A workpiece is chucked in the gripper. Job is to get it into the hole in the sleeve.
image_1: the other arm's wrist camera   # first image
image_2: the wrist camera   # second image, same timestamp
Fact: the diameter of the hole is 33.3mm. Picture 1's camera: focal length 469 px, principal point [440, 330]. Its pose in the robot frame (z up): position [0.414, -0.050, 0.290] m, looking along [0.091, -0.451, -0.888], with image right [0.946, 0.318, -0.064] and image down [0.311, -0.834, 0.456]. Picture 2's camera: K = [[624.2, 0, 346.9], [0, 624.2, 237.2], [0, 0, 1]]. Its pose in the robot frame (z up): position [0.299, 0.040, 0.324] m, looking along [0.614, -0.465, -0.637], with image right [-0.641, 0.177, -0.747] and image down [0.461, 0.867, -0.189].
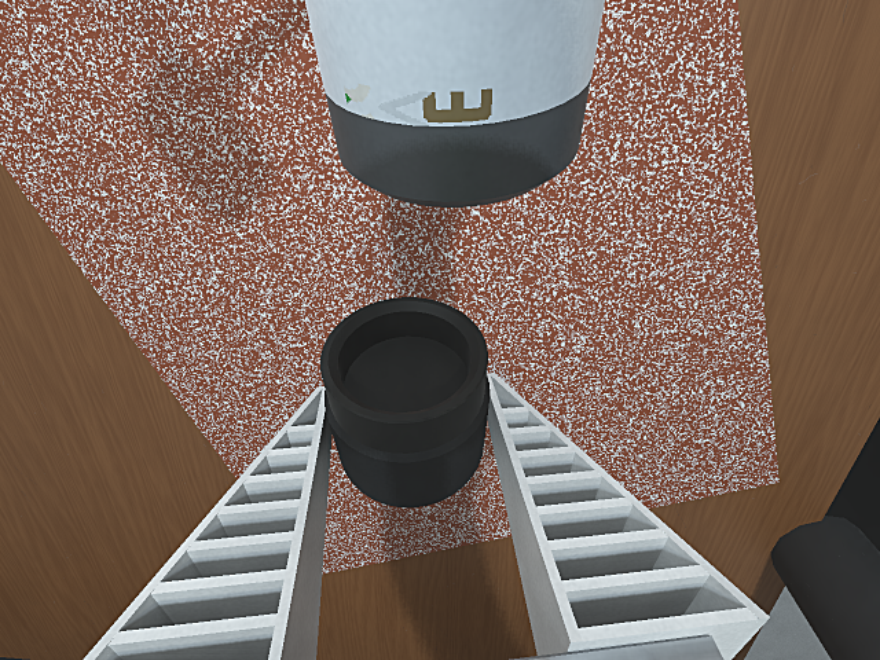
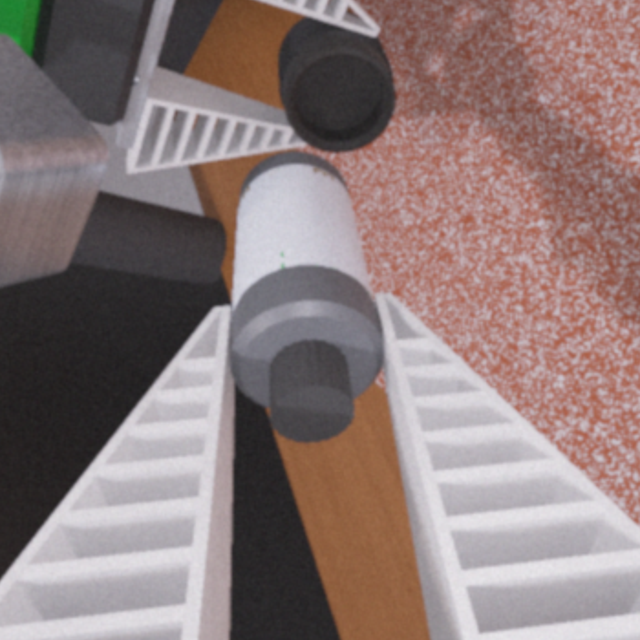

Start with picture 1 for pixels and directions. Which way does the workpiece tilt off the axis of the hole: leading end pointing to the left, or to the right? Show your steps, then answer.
Leading end at [457, 151]
10 mm back along its center line: [455, 71]
If it were straight, that would be at [459, 70]
The difference has a component of 3.9 px to the left
At about 8.32 px/mm, that's 3.9 / 8.32 = 0.5 mm
Its rear end leans asin(0.5 / 10) = 3° that way, so its leading end points to the right
Final answer: Right

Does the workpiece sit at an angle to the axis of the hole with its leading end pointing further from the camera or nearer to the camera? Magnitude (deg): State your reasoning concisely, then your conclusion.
If it were straight, the workpiece would be seen about 65° from end-on
It's seen about 64° from end-on
Its rear end leans 65 - 64 = 1° nearer to the camera, so its leading end points further from the camera
Final answer: Further, 1°

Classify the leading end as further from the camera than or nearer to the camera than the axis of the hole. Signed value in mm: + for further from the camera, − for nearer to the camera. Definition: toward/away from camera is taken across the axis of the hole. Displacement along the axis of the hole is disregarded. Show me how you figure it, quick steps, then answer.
Picture 1: leading end at [457, 151], hole at [404, 351]
Picture 2: leading end at [294, 197], hole at [340, 103]
Let g be the gap along the axis, d the offset away from picture 1's camera, and s the offset to the right in picture 1
s ≈ 10.6 mm
In picture 1 it looks 26.3 mm out along the axis: 0.67 g + 0.74 d - 0.05 s = 26.3
In picture 2 it looks -19.3 mm across the axis (right is positive): 0.77 d - 0.64 s = -19.3
Solving: g = 58.0 mm, d = -16.3 mm
Final answer: -16.3
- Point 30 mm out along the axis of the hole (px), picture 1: [396, 252]
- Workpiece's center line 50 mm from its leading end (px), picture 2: [303, 308]
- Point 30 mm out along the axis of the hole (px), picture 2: [349, 142]
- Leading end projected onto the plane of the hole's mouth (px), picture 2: [287, 110]
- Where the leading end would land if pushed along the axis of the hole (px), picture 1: [451, 404]

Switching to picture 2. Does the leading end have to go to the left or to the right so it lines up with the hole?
Right
